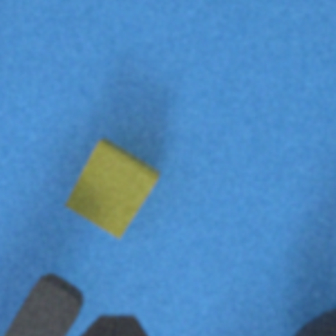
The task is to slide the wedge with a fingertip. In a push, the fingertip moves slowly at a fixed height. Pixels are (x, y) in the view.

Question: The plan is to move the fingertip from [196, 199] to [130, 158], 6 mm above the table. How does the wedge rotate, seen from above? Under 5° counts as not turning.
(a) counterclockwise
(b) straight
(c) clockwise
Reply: a

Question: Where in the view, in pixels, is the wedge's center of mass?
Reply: [116, 181]

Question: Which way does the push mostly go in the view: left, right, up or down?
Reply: left
